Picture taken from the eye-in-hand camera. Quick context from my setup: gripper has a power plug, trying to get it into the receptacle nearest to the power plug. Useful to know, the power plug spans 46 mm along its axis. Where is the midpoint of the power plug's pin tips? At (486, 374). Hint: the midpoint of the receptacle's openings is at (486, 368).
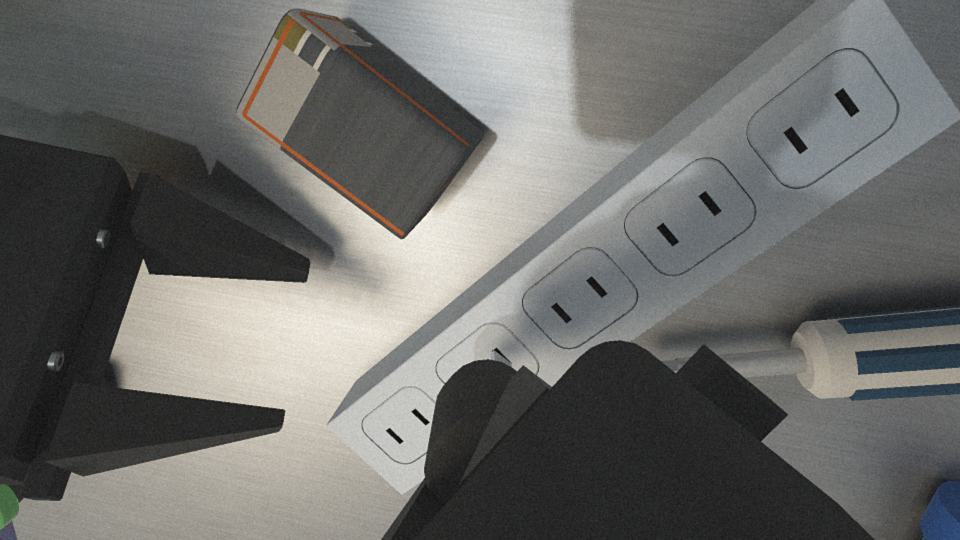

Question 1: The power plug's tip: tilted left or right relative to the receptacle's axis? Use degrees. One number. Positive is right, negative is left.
-7
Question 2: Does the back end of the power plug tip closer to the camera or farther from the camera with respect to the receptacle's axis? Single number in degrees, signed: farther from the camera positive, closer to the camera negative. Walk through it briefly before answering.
If it were straight, the power plug would be seen about 33° from end-on
It's seen about 24° from end-on
Its back end leans 33 - 24 = 9° closer to the camera, so its tip points farther from the camera
Final answer: -9
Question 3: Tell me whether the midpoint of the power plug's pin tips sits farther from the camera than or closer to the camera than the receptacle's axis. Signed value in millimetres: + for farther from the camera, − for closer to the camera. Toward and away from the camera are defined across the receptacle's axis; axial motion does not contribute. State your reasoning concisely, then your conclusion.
Tip at (486, 374), receptacle at (486, 368)
Gap along the axis ≈ 12.1 mm
Pushed straight in, it lands at (492, 353)
Its miss has a component of 16.3 px closer to the camera
Scale that way ≈ 2.82 px/mm
Offset = 16.3 / 2.82 = 5.8 mm
Final answer: -5.8
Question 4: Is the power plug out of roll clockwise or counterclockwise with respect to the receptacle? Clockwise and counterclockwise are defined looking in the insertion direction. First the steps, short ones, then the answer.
Across its tip, its midline runs from (477, 368) to (495, 381)
Matched to the receptacle, that would run from (479, 367) to (494, 382)
So it's rolled about 9° counterclockwise
Final answer: Counterclockwise
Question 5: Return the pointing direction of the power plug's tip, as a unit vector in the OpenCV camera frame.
[0.00, -0.23, 0.97]
